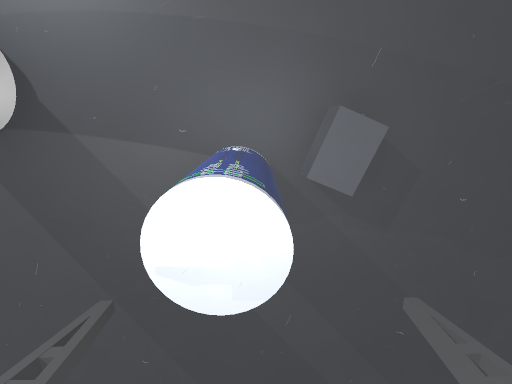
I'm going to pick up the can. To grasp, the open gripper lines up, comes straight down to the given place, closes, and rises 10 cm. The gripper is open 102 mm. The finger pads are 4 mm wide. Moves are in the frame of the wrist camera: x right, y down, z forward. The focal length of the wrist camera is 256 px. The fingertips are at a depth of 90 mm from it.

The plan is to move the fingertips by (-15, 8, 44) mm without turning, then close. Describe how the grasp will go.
It slips out as the fingers close.
